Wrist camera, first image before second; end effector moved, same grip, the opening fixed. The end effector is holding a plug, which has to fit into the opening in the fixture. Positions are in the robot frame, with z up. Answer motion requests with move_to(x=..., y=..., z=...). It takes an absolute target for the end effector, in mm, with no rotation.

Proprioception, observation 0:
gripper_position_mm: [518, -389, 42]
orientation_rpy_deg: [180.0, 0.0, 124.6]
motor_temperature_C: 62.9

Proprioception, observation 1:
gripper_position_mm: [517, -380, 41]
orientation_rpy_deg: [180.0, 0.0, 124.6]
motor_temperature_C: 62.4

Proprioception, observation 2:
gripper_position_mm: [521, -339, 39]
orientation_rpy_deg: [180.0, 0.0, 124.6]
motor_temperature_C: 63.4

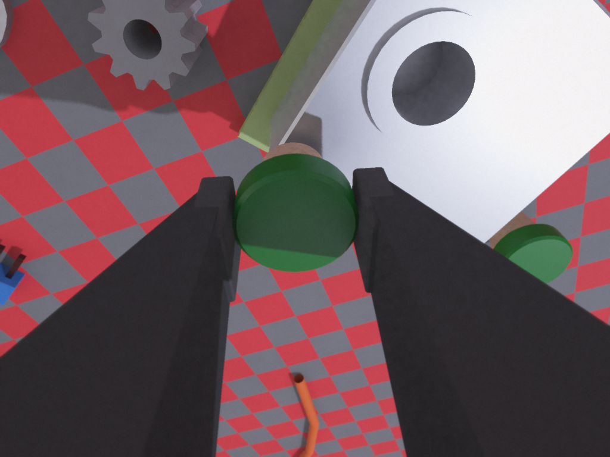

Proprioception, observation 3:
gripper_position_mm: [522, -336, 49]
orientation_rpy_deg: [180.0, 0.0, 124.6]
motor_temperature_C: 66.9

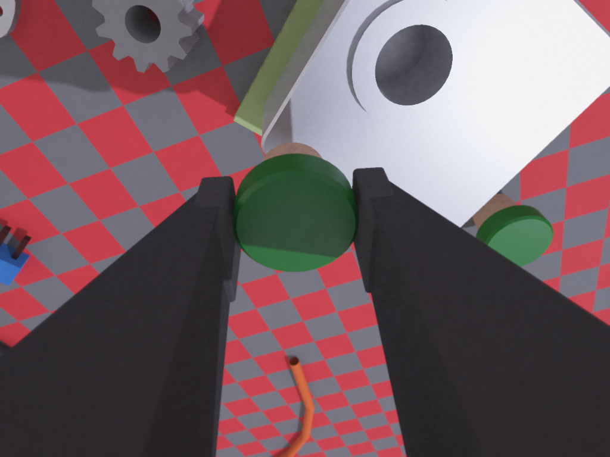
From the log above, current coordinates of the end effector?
[522, -336, 49]

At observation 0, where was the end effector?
[518, -389, 42]

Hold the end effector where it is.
move_to(x=522, y=-336, z=49)
